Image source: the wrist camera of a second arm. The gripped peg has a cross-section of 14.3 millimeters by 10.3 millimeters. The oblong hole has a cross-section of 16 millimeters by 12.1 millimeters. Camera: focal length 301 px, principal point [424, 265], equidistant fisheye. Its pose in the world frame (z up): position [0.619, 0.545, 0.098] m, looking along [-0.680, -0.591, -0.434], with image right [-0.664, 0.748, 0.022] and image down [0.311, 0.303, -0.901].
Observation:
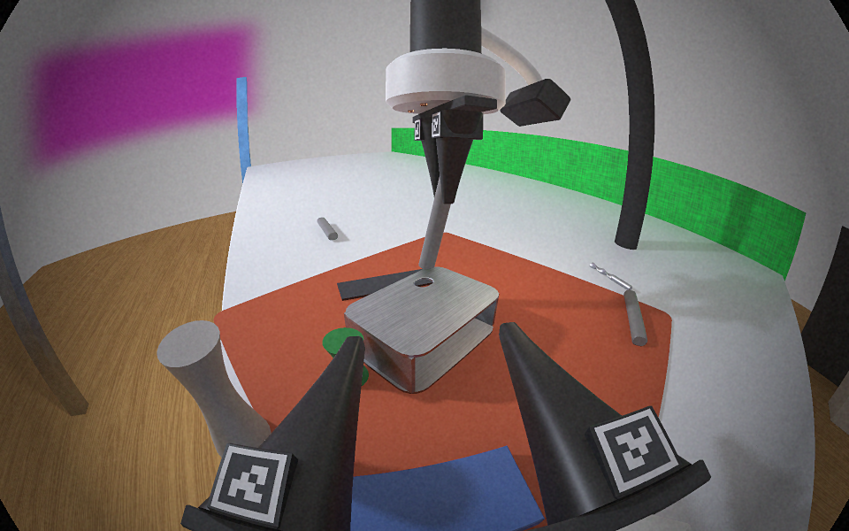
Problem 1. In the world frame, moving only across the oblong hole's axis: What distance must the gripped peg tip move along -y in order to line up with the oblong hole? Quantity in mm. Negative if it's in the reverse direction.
-14.6

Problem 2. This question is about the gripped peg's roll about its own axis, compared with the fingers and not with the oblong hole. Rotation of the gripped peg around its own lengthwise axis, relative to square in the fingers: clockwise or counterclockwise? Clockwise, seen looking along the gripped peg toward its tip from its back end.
Counterclockwise

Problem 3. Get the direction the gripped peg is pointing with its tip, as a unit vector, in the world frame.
[0.09, -0.17, -0.98]

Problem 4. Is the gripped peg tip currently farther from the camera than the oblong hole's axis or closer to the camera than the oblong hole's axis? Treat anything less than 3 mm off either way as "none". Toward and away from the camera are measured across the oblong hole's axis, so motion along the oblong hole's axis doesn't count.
Farther

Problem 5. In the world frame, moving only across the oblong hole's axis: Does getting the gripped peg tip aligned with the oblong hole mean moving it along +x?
Yes

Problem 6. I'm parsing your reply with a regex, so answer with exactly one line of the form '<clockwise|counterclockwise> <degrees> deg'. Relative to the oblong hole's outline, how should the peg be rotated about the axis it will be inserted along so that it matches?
counterclockwise 10.1 deg

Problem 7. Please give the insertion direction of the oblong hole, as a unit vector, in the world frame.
[0.00, 0.00, -1.00]
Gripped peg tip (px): [426, 266]
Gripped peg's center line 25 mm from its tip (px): [433, 239]
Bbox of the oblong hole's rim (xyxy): [413, 277, 433, 287]
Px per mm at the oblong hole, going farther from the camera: 0.6
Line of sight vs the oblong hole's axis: 61.1°
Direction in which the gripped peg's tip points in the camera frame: [-0.21, 0.86, 0.46]
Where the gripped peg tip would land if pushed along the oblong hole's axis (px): [426, 267]
